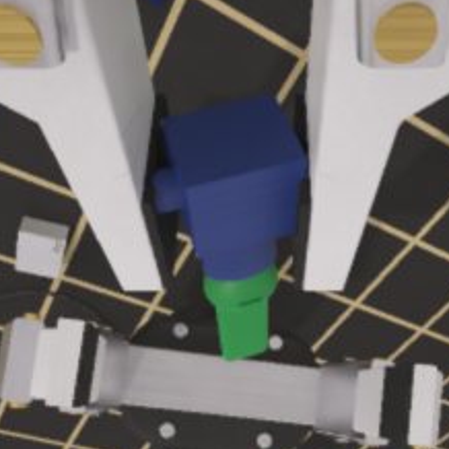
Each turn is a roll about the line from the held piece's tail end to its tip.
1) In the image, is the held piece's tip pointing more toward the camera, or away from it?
away
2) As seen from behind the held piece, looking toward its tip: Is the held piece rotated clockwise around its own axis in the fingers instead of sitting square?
no
